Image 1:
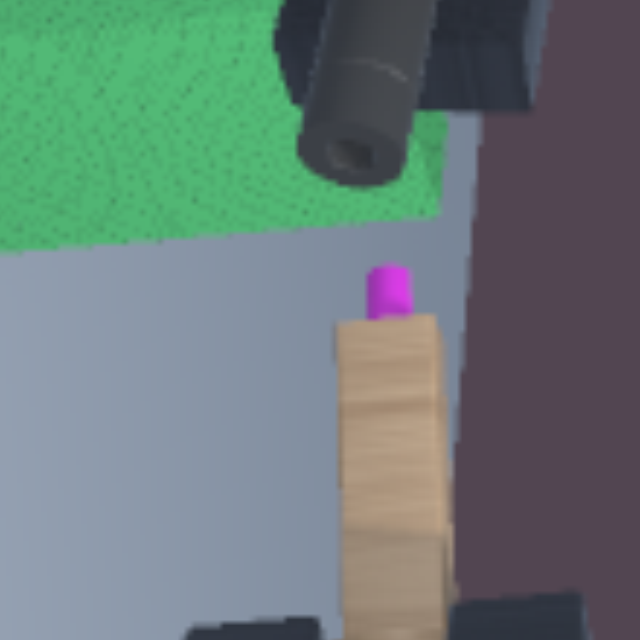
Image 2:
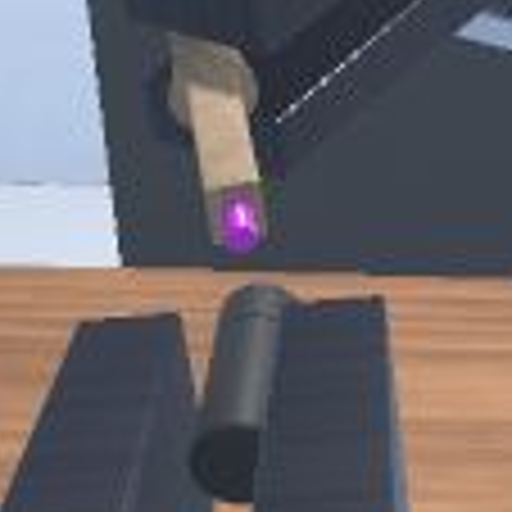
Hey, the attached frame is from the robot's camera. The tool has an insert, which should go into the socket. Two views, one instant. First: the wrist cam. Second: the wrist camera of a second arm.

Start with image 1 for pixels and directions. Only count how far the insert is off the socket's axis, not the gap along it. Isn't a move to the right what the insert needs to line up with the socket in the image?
No

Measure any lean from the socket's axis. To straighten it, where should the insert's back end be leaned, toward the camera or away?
It should be leaned toward the camera.

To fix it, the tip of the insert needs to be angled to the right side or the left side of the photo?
It needs to be angled to the right side.

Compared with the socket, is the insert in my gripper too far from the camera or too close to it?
It's too far from the camera.

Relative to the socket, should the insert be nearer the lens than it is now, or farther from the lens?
Nearer
